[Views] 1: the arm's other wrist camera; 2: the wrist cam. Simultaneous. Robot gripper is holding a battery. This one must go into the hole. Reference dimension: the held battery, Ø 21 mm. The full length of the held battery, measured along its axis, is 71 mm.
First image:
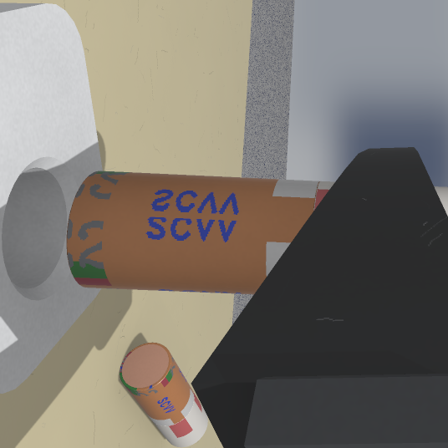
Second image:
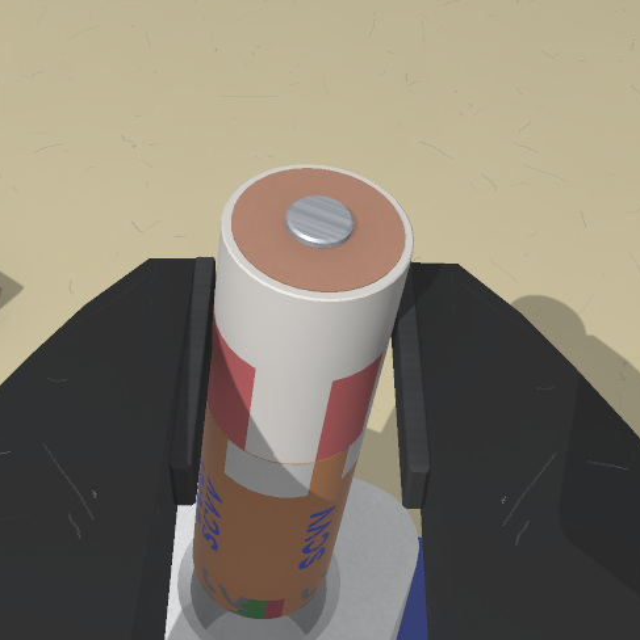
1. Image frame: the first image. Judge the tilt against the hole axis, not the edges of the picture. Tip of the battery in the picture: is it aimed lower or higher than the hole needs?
higher
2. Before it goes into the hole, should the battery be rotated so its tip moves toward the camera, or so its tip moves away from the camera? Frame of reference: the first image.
It should be rotated so its tip moves away from the camera.
